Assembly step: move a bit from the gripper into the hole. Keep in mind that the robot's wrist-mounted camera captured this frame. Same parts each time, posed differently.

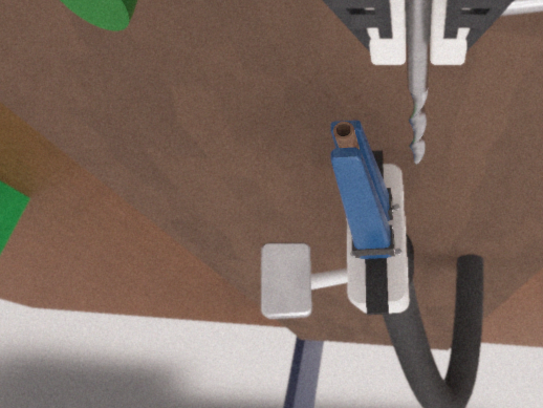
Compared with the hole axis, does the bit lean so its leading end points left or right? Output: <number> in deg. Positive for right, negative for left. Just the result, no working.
0
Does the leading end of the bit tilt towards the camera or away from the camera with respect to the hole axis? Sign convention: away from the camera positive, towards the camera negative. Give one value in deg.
0
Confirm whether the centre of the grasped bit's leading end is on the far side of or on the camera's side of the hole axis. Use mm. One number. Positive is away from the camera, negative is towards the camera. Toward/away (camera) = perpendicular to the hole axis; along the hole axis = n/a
-22
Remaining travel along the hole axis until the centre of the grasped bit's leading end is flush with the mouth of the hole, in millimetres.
8 mm

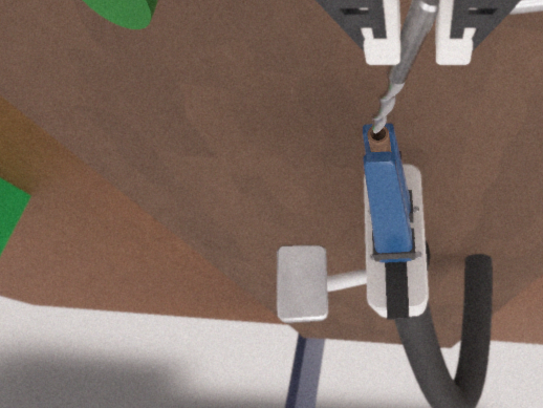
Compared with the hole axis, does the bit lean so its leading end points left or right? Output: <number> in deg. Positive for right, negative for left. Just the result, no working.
-13
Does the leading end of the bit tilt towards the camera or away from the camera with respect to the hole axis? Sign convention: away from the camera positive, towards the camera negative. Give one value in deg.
+16
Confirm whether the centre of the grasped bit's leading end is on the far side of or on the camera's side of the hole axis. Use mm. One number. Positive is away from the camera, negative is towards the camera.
-2
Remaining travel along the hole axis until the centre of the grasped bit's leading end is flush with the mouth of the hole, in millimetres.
7 mm

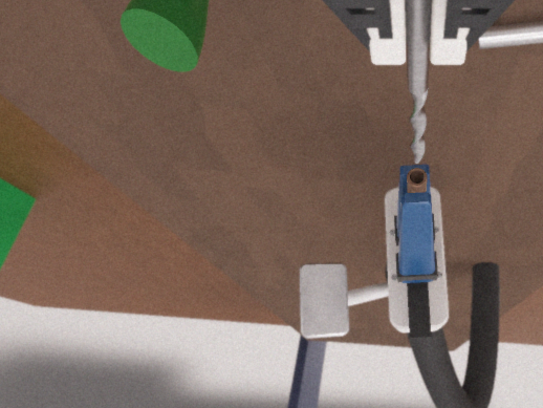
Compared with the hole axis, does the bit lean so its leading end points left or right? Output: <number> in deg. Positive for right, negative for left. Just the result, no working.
0
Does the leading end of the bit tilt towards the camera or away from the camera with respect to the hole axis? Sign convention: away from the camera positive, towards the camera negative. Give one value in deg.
0
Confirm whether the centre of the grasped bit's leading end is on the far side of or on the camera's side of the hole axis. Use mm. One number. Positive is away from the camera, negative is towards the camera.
0
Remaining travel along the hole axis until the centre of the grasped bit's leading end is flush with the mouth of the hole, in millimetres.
15 mm

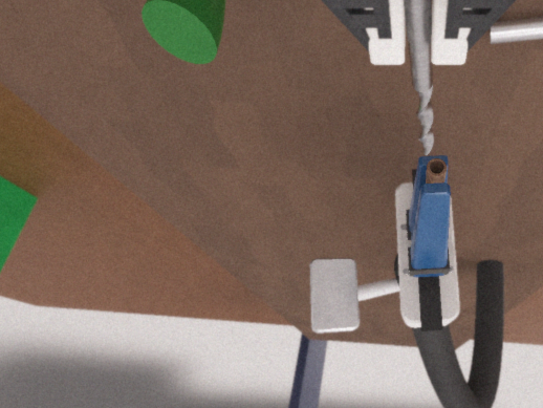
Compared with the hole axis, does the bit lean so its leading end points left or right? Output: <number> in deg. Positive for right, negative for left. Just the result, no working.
+3
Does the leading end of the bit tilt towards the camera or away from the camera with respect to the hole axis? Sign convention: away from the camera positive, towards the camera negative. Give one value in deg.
+4
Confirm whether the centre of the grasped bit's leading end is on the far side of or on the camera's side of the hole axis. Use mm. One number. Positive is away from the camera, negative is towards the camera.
-2
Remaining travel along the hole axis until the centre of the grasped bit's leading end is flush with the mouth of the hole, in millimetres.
15 mm
